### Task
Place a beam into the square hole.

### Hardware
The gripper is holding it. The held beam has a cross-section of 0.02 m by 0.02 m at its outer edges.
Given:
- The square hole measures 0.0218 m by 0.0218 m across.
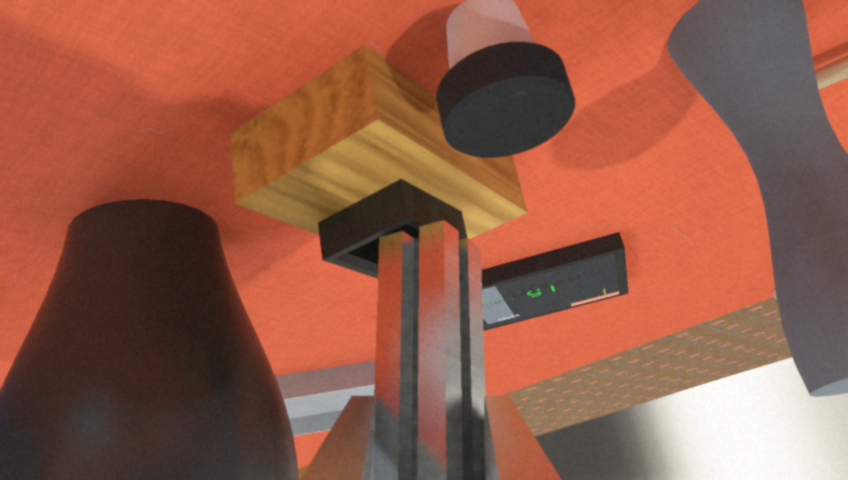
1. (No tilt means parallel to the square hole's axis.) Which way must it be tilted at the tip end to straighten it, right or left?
left

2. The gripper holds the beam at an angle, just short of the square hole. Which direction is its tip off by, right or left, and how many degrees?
Right, 10 degrees

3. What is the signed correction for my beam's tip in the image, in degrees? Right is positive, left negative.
-10°

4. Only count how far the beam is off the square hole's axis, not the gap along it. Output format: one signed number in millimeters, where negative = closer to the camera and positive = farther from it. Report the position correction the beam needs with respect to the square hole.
10.5

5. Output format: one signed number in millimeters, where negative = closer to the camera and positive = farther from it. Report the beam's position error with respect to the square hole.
-10.5

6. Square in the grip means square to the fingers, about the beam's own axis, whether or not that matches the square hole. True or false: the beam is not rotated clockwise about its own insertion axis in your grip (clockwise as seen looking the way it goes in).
True

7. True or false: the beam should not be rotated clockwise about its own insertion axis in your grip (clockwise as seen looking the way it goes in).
False

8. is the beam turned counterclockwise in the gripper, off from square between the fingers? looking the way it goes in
yes

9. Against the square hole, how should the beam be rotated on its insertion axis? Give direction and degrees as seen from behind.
Anticlockwise 4°

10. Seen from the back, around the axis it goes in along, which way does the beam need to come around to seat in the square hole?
Counterclockwise

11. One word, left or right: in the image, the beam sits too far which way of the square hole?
right
